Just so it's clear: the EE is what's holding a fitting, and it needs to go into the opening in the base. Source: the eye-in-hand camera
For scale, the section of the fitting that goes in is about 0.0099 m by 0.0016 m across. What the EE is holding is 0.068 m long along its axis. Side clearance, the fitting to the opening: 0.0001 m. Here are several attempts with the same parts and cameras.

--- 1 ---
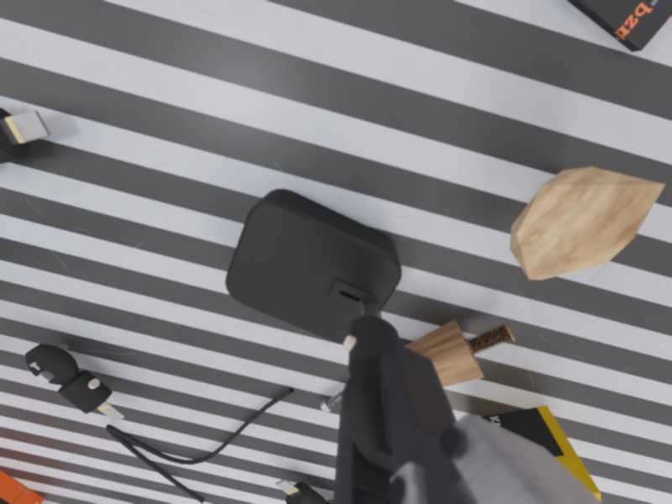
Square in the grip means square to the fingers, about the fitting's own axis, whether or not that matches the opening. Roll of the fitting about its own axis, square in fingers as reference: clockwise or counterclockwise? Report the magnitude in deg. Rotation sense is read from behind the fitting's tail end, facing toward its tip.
0.0°
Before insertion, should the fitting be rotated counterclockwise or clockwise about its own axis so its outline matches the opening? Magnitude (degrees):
3.5° counterclockwise
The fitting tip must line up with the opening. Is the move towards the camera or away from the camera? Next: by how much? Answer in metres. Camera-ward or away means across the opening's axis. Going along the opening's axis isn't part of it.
0.0055 m towards

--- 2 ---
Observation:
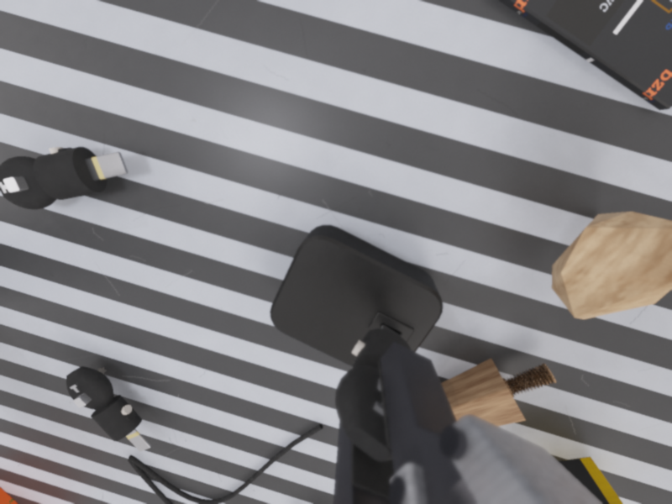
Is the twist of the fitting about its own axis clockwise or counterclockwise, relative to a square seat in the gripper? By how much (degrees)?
0.8° counterclockwise
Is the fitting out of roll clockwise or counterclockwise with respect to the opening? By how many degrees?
3.1° clockwise
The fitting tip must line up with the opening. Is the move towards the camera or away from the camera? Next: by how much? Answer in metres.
0.0001 m towards

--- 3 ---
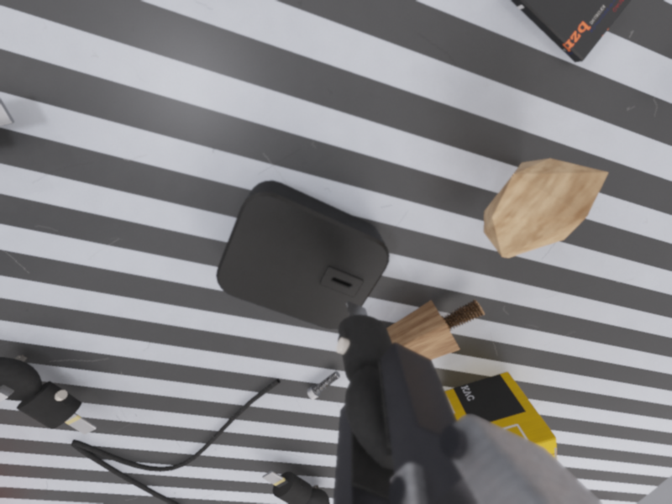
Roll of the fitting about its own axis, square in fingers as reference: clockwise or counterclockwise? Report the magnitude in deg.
0.1° clockwise
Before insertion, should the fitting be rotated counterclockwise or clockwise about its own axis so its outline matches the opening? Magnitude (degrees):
2.0° counterclockwise
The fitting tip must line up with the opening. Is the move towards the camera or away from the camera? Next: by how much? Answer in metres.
0.0060 m towards

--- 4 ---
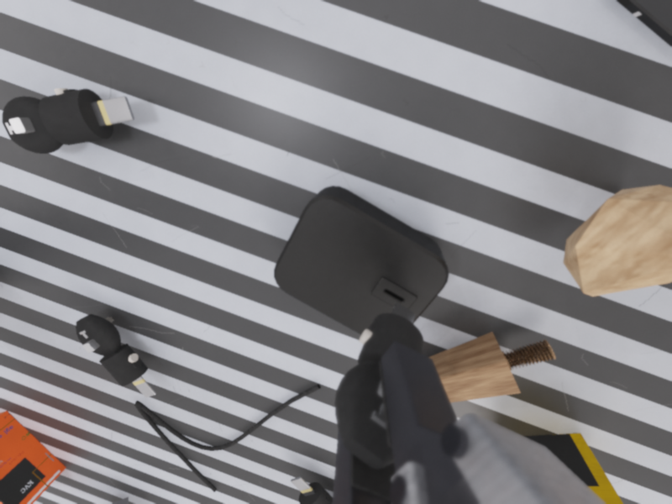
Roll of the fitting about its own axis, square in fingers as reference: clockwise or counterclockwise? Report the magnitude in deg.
1.2° clockwise
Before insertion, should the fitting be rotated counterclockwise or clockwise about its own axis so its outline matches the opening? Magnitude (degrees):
0.0°
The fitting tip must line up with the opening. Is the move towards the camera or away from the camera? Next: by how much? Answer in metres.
0.0028 m towards
